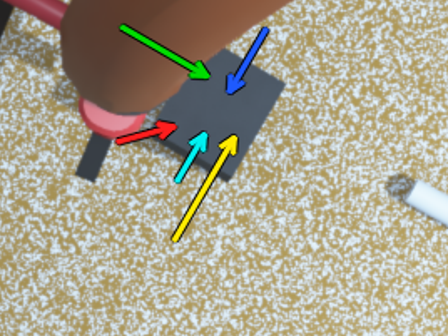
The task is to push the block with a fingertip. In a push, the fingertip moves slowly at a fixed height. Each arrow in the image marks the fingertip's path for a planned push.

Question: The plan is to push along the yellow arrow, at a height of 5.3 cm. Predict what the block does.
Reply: It slides, and turns counterclockwise by about 20° (seen from above).
